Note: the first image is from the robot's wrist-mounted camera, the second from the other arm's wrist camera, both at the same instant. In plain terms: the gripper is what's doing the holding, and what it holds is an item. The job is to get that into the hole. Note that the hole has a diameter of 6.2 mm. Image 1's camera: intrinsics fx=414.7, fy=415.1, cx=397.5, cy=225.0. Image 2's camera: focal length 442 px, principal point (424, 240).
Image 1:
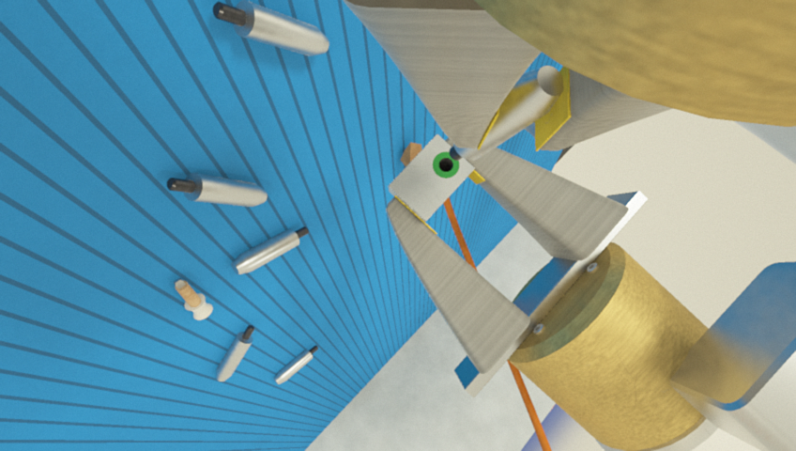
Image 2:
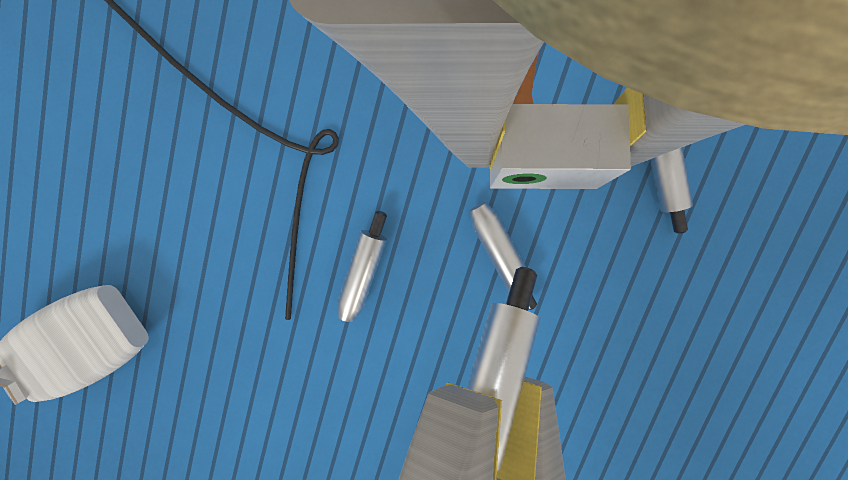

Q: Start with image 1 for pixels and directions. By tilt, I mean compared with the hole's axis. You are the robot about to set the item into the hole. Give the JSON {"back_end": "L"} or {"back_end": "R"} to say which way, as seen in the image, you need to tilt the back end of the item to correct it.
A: {"back_end": "L"}
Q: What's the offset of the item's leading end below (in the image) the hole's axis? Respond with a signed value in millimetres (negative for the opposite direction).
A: 1
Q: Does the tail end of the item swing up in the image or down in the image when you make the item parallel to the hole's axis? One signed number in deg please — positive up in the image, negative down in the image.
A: -6.8
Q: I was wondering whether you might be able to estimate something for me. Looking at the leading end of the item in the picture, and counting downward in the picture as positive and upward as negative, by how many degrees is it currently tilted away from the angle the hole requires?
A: +6.8°
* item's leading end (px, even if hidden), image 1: (454, 154)
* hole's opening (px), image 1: (446, 164)
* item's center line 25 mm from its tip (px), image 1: (491, 126)
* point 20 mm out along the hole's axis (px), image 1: (451, 153)
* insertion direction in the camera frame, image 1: [0.01, 0.06, 1.00]
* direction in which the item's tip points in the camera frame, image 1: [-0.32, 0.18, 0.93]
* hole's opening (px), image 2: (524, 179)
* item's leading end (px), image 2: (527, 269)
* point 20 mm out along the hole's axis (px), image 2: (525, 256)
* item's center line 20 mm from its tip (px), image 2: (505, 347)
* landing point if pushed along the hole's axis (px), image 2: (526, 177)
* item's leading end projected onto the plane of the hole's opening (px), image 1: (447, 167)
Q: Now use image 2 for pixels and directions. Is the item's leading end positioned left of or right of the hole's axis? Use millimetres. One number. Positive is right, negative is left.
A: 1
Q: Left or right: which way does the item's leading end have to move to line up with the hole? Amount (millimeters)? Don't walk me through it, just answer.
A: 1 mm left
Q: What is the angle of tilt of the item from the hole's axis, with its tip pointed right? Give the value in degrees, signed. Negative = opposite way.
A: 15.5
